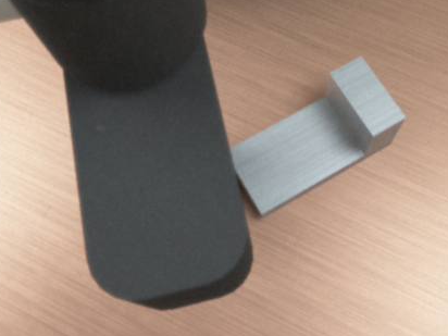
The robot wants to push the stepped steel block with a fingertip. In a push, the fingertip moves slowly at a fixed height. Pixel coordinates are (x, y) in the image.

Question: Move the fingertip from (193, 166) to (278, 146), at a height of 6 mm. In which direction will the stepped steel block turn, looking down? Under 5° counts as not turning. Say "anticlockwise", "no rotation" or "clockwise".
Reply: no rotation

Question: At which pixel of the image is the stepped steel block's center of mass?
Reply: (329, 132)

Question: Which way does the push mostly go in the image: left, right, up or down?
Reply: right
